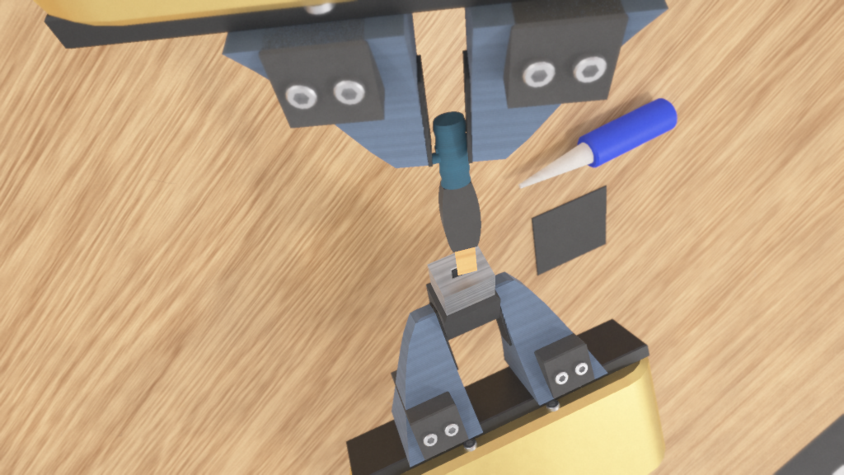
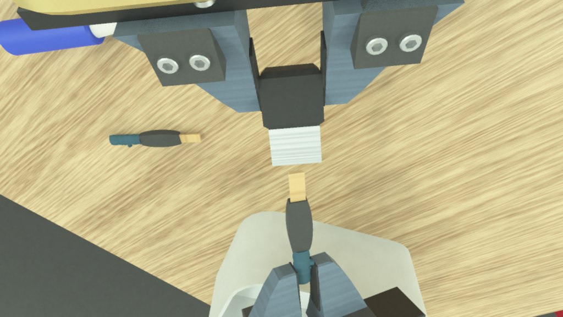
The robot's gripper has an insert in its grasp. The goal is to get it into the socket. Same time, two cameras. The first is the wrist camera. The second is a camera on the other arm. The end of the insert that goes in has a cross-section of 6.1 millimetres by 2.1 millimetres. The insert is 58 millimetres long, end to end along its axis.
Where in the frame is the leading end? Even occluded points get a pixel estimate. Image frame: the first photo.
(466, 270)

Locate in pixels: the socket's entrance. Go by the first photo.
(460, 270)

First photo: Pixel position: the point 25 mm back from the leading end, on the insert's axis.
(460, 216)

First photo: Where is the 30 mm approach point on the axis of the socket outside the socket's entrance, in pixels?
(456, 217)

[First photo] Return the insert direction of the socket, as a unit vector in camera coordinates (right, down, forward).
[0.10, 0.53, 0.84]

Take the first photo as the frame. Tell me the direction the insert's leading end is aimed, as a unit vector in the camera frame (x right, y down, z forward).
[0.14, 0.63, 0.76]

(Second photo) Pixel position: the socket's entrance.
(296, 157)

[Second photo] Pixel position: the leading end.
(295, 172)

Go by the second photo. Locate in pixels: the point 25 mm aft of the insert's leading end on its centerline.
(299, 223)

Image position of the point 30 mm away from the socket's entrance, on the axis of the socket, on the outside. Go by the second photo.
(302, 225)

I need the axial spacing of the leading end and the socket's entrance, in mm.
4.5

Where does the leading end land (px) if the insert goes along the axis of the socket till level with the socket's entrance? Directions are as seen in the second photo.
(294, 160)

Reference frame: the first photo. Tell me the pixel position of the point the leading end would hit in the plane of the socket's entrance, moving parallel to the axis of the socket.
(467, 277)

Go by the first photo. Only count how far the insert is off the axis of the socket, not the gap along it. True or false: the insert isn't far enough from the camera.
True

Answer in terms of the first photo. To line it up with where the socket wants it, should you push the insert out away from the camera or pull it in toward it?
Push out

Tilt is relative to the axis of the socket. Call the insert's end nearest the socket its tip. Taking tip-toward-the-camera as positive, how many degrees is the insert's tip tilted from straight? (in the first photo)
7.7 degrees

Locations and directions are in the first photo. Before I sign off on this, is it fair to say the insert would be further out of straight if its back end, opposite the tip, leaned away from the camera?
Yes

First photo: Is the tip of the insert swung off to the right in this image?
Yes.

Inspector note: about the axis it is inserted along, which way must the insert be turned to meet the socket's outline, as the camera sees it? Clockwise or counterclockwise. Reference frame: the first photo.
counterclockwise
